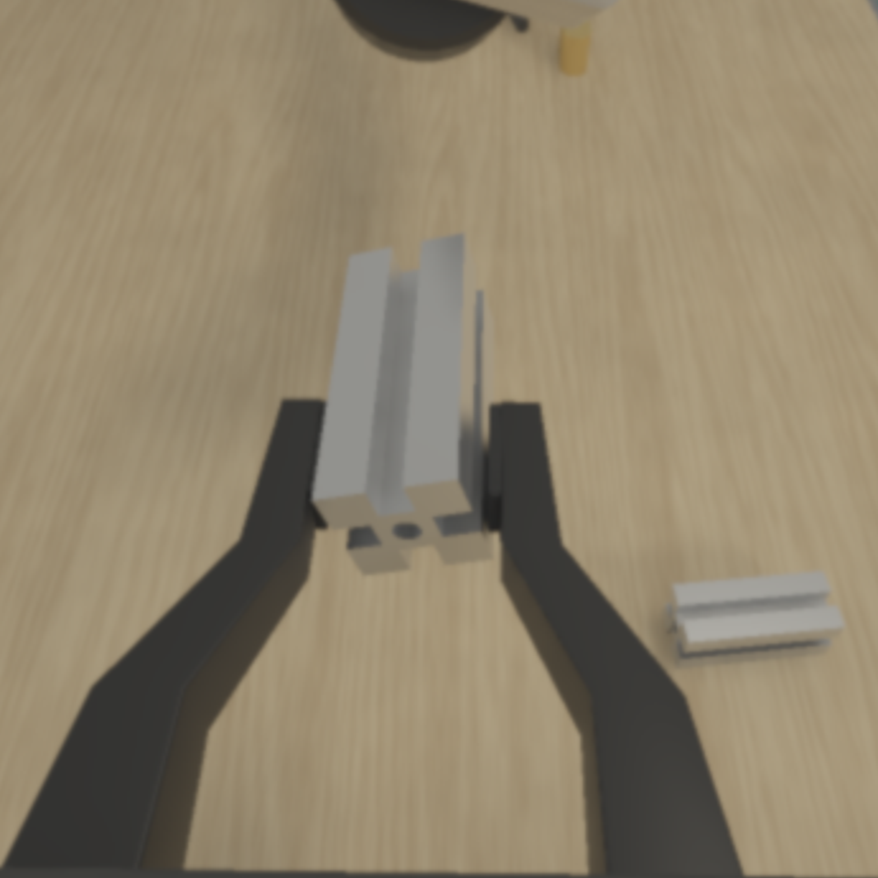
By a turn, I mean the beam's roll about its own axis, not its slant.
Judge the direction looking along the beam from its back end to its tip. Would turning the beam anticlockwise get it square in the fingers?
No

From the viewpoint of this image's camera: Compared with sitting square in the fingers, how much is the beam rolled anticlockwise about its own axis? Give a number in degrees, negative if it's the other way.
+15.0

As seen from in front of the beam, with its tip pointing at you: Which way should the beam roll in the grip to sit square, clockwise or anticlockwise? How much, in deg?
15.0° anticlockwise

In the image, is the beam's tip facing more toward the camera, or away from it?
Away

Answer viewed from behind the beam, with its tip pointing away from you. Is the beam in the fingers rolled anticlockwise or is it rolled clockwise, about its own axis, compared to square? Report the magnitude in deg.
15.0° anticlockwise
